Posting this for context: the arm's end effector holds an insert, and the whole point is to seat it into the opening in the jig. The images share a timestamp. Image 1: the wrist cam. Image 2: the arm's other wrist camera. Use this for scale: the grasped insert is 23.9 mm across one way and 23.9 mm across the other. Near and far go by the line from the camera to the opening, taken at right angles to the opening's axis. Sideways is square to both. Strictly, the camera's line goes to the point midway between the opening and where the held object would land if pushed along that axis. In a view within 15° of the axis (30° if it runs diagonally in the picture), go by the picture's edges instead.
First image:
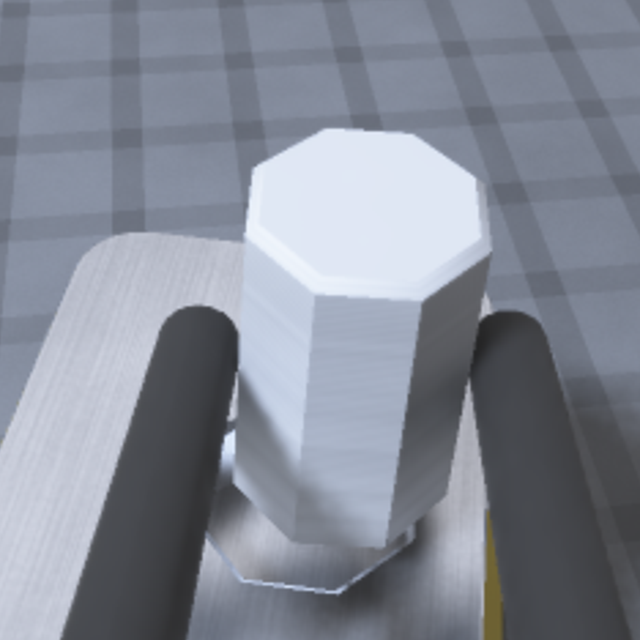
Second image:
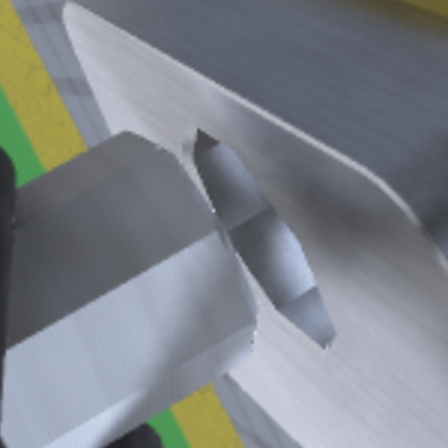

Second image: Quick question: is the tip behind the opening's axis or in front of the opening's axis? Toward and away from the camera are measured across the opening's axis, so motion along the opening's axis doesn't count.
In front
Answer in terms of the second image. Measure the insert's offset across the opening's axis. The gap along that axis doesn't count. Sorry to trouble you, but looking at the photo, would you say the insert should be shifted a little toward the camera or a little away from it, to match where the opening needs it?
away
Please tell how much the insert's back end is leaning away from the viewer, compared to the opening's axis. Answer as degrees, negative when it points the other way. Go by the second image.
-1
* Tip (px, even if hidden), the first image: (340, 458)
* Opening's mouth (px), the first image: (306, 485)
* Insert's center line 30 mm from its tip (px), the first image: (362, 271)
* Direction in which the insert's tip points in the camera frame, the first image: [-0.09, 0.84, 0.54]
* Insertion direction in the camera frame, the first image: [-0.05, 0.84, 0.53]
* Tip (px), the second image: (196, 236)
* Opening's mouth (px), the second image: (253, 240)
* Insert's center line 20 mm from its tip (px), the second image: (25, 333)
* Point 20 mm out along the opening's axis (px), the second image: (89, 342)
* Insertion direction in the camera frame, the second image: [0.85, -0.45, 0.25]
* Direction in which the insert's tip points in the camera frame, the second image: [0.87, -0.42, 0.26]
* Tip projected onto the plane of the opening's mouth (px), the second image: (239, 209)
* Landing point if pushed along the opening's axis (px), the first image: (338, 488)
